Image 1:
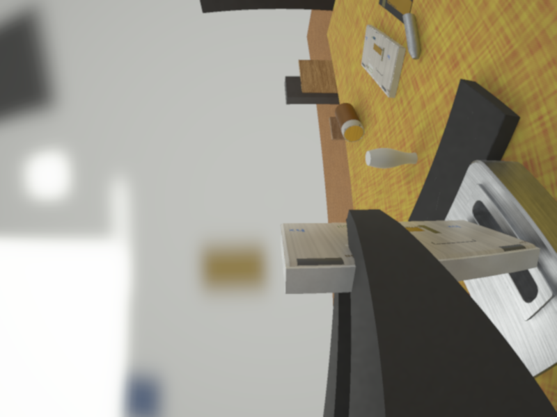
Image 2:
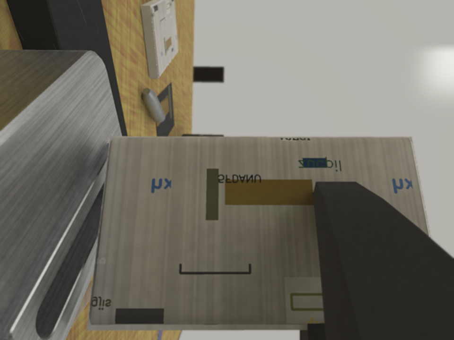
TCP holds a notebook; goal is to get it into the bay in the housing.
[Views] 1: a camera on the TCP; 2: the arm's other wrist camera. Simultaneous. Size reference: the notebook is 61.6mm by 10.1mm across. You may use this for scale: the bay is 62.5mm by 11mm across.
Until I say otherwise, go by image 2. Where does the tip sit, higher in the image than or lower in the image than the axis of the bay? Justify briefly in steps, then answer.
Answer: Tip at (104, 224), bay at (87, 235)
Gap along the axis ≈ 3.4 mm
Pushed straight in, it lands at (93, 224)
Its miss has a component of 11.3 px up in the image
Scale that way ≈ 3.18 px/mm
Offset = 11.3 / 3.18 = 3.6 mm
Answer: higher
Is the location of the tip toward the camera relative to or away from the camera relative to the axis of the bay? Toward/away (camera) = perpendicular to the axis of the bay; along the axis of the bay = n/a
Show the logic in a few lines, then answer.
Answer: Image 2: tip at (104, 224), bay at (87, 235)
Image 1: tip at (494, 240), bay at (503, 247)
Let g be the gap along the axis, d the offset away from image 2's camera, and s the offset downward in image 2
s ≈ -3.6 mm
In image 2 it looks 4.5 mm out along the axis: 0.91 g + 0.41 d + 0.01 s = 4.5
In image 1 it looks -4.3 mm across the axis (down is positive): -0.97 d + 0.24 s = -4.3
Solving: g = 3.4 mm, d = 3.5 mm
Answer: away
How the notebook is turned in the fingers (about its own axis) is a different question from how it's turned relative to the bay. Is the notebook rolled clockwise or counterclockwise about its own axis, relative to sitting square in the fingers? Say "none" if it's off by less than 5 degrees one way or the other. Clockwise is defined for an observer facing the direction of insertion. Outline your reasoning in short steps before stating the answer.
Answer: Across its tip, its midline runs from (92, 326) to (113, 140)
Square in the fingers, that would run from (71, 313) to (125, 167)
So it's rolled about 32° counterclockwise
Answer: counterclockwise
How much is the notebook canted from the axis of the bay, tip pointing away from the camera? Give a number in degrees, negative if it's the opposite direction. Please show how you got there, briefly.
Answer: If it were straight, the notebook would be seen about 68° from end-on
It's seen about 71° from end-on
Its rear end leans 71 - 68 = 3° away from the camera, so its tip points toward the camera
Answer: -3
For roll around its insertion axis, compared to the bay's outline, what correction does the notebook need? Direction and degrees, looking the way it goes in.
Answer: Clockwise 33°
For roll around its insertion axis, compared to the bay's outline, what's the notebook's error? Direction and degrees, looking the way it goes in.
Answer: Counterclockwise 33°
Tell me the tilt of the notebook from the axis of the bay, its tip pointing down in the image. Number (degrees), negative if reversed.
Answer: 2
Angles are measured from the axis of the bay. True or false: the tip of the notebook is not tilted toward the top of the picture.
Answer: True
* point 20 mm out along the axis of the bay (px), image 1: (475, 252)
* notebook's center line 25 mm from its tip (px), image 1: (456, 243)
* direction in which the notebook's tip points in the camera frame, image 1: [1.00, 0.00, 0.00]
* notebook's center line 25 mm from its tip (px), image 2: (180, 225)
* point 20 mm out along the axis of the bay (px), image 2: (150, 237)
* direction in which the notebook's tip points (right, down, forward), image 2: [-1.00, 0.00, 0.00]
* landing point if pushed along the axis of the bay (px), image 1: (498, 239)
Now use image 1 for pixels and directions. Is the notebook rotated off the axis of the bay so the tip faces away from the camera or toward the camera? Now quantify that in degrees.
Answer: 1 degree toward
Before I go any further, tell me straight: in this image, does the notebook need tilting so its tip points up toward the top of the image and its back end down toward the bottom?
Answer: Yes
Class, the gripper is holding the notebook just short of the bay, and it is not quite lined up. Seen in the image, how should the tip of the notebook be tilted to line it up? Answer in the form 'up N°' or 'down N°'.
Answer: up 3°
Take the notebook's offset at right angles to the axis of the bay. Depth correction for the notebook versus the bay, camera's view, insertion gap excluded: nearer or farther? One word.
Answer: nearer
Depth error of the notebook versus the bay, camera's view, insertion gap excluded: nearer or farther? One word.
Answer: farther
